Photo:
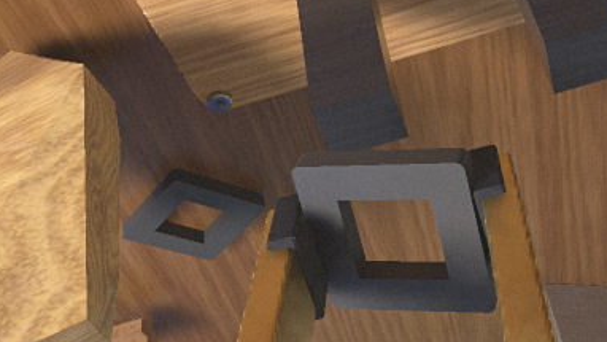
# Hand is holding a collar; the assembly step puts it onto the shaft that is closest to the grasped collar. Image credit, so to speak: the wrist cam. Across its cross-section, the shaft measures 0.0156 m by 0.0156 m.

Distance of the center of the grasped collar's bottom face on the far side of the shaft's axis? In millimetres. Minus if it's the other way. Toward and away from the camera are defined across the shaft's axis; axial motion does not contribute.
-0.4
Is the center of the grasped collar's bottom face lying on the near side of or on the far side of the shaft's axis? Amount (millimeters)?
0.4 mm to the near side
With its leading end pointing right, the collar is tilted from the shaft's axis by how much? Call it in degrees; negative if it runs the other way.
23
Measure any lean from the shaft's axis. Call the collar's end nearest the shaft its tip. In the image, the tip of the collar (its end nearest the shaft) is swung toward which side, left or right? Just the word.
right
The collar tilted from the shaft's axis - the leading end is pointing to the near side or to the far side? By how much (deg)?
20° to the far side
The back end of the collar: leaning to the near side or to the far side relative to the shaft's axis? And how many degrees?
20° to the near side
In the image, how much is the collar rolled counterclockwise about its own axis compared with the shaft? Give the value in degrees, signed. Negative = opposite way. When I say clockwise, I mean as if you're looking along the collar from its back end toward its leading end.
0
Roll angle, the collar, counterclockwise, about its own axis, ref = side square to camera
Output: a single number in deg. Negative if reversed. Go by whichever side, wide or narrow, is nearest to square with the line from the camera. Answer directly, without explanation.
30
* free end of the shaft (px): (361, 124)
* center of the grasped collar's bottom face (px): (400, 223)
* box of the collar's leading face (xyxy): [299, 146, 501, 294]
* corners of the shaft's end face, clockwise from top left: (311, 112), (390, 88), (408, 137), (334, 158)
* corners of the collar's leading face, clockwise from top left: (299, 151), (468, 146), (501, 294), (340, 290)
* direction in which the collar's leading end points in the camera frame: [0.26, -0.39, 0.88]
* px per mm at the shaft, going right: 5.2
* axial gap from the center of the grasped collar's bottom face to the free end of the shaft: 23.4 mm
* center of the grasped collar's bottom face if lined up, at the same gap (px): (380, 228)
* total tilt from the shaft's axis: 30°
